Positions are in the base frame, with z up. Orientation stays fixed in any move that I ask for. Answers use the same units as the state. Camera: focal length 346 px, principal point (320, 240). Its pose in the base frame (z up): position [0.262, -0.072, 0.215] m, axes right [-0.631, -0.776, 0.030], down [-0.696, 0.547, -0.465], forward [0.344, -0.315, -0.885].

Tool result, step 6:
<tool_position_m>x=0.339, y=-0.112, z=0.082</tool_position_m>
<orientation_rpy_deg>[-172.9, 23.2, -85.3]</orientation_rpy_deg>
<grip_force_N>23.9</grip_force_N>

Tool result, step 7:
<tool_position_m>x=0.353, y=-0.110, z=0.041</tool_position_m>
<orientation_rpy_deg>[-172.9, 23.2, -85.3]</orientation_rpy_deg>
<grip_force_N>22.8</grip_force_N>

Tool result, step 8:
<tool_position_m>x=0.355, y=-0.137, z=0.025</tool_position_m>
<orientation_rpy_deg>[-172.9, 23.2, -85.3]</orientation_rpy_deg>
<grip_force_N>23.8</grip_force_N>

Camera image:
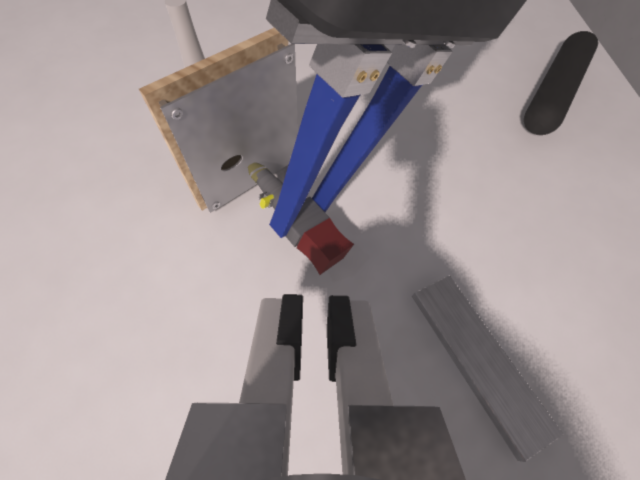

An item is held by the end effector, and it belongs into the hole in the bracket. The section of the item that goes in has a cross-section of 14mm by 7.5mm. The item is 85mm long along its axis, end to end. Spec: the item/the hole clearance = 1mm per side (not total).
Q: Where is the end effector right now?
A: x=0.355, y=-0.137, z=0.025
